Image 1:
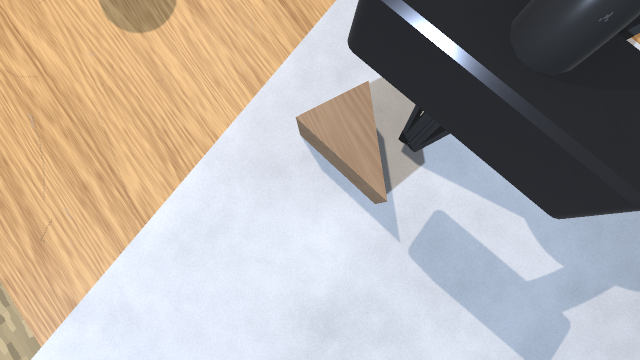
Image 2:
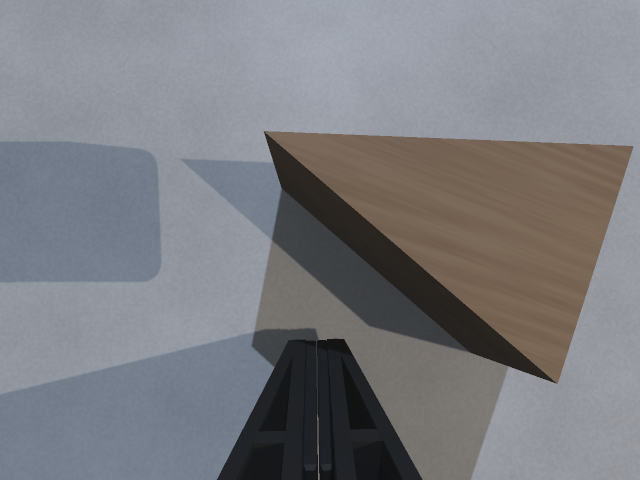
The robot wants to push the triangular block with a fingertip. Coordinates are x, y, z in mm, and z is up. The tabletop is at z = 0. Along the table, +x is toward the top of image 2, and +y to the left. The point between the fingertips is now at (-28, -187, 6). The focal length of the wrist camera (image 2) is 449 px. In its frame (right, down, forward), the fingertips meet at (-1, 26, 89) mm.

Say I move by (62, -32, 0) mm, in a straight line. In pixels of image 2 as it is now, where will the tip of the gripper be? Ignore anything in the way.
(463, 76)

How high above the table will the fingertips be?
6 mm

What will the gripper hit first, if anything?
The triangular block

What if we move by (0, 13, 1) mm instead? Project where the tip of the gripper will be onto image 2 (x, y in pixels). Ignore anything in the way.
(251, 372)
